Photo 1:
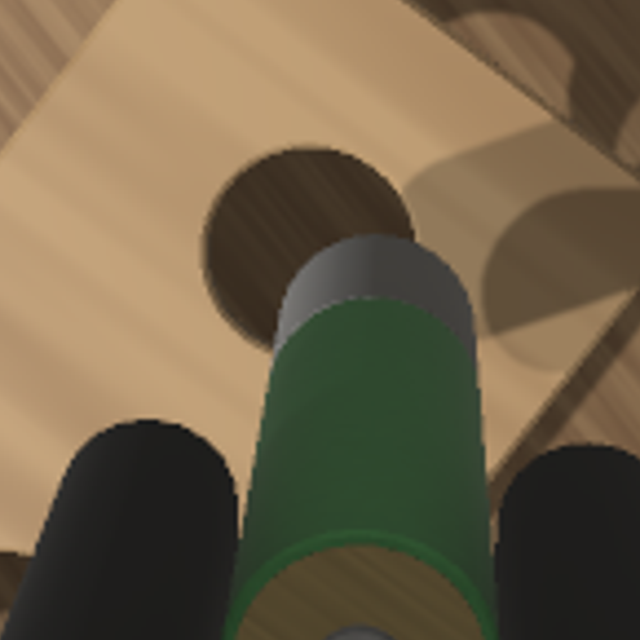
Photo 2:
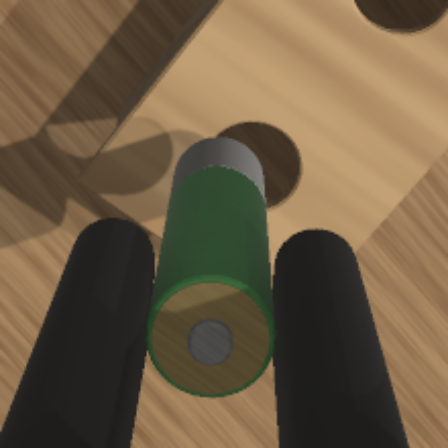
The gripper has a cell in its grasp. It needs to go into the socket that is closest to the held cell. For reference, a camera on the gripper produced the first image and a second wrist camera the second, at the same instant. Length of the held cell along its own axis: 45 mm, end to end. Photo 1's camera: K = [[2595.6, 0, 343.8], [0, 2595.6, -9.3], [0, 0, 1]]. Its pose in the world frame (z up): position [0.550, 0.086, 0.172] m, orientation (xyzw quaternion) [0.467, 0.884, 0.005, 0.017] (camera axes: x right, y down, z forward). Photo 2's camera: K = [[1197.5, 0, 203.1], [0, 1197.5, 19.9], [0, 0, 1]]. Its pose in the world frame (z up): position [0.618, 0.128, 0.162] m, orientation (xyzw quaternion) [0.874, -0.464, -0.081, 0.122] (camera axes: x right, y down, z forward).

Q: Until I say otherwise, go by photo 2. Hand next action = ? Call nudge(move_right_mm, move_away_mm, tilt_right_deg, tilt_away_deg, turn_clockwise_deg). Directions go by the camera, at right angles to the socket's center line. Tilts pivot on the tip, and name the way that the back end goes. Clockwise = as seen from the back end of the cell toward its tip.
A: nudge(3.9, 2.8, 0, 8, 0)
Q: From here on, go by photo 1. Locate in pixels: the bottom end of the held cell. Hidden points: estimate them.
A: (377, 327)
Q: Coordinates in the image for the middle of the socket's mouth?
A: (311, 252)
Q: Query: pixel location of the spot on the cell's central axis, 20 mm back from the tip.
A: (370, 452)
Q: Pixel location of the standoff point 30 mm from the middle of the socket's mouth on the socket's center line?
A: (286, 334)
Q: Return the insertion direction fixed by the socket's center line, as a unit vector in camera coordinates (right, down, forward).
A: [0.03, -0.03, 1.00]
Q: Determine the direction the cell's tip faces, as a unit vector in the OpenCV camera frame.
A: [0.03, -0.16, 0.99]
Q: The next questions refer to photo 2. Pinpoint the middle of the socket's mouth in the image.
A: (251, 168)
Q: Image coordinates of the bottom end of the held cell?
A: (218, 179)
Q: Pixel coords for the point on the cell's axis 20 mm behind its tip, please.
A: (215, 237)
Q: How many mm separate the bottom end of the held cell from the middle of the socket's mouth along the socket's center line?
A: 10 mm
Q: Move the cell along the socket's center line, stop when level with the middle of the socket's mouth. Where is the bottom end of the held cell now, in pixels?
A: (219, 147)
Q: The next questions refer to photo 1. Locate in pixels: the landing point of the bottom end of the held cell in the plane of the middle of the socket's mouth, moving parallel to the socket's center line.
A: (379, 301)
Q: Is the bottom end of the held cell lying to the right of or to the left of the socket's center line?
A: right
